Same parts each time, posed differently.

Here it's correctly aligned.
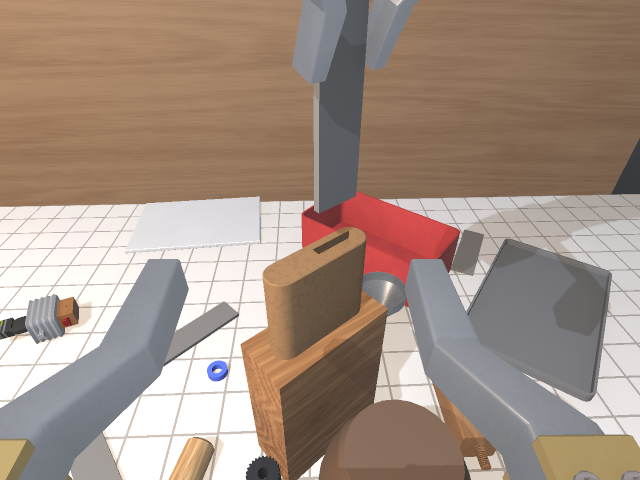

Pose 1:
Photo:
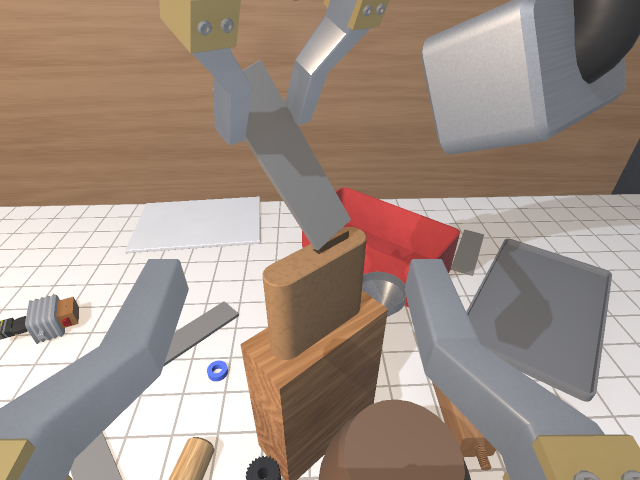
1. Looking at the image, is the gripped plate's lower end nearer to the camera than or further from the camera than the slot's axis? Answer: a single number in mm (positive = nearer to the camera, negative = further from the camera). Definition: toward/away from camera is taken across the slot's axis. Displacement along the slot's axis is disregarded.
4
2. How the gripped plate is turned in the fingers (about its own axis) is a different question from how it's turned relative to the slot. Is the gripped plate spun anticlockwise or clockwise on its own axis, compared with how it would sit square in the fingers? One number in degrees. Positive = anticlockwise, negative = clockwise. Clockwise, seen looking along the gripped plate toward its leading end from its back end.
-4
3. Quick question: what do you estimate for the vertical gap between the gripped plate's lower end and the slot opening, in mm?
8 mm
